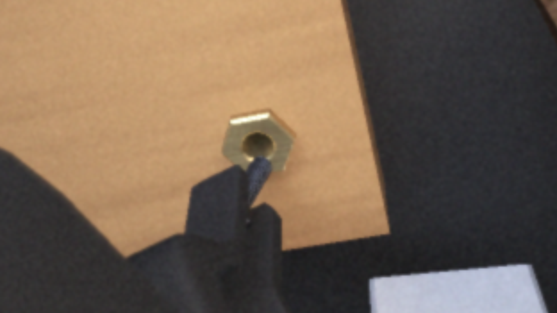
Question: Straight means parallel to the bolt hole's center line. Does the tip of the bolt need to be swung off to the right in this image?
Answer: No.

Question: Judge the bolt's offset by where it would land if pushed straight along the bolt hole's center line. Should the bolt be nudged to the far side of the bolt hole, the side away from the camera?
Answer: No

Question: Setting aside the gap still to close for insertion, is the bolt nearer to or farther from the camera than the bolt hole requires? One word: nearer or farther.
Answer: farther

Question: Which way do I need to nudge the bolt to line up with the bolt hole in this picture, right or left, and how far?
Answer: Left, 1.1 mm

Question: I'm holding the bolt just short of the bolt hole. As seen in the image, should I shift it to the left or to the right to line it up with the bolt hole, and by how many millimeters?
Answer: To the left, 1.1 mm

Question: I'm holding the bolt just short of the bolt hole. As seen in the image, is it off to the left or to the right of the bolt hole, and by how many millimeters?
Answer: To the right, 1.1 mm
